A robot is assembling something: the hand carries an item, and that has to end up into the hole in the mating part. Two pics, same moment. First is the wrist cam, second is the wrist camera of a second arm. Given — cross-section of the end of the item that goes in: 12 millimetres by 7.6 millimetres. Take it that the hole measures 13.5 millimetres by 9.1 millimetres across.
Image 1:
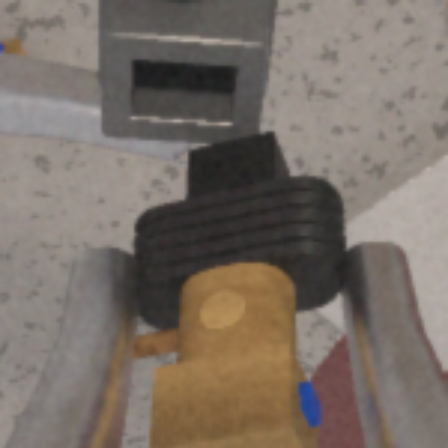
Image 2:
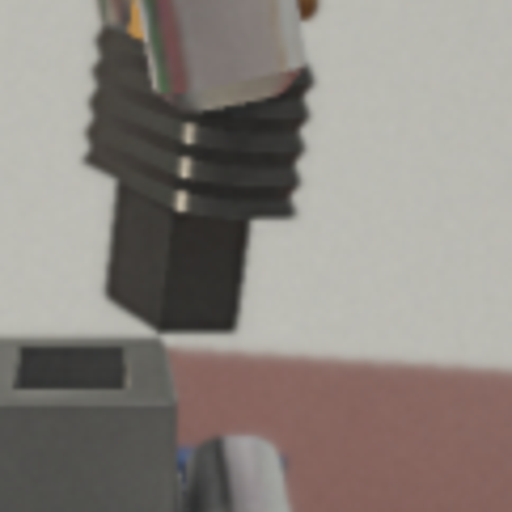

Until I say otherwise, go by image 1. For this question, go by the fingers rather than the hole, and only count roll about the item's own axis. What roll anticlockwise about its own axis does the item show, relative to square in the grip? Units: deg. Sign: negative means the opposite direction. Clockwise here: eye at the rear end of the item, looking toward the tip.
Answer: +17
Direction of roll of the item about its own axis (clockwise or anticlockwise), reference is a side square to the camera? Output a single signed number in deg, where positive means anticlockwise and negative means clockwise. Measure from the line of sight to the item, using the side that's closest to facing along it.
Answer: +18
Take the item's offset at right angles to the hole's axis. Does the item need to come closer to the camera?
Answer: Yes.
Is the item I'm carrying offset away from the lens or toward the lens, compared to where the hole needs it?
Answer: It's offset away from the lens.
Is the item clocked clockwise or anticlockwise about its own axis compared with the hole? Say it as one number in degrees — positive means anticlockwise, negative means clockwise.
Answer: +22
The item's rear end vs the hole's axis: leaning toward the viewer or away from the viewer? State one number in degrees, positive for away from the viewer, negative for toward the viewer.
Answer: +6
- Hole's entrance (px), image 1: [183, 93]
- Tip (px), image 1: [239, 158]
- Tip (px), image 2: [168, 316]
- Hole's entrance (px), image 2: [71, 365]
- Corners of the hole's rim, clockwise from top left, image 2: [19, 345], [123, 345], [128, 387], [15, 387]
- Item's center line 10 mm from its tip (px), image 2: [181, 205]
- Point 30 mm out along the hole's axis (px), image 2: [71, 4]
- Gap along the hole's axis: 2 mm
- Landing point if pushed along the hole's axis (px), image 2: [168, 341]
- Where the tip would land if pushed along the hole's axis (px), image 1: [239, 148]
